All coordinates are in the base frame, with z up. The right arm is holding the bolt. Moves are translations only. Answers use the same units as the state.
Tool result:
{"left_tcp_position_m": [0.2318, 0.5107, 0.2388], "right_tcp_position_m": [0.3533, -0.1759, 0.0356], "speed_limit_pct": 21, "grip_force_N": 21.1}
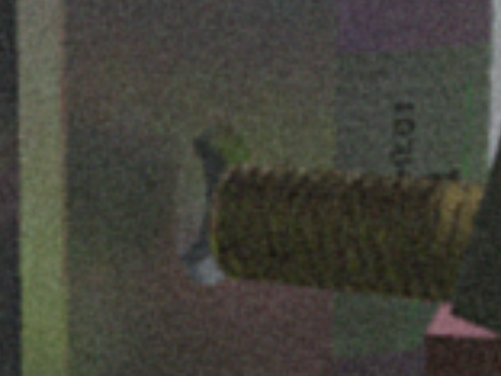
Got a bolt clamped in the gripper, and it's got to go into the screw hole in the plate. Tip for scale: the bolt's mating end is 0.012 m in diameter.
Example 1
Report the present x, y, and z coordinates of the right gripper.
[0.3533, -0.1759, 0.0356]

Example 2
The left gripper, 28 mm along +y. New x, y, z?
[0.2318, 0.5387, 0.2388]
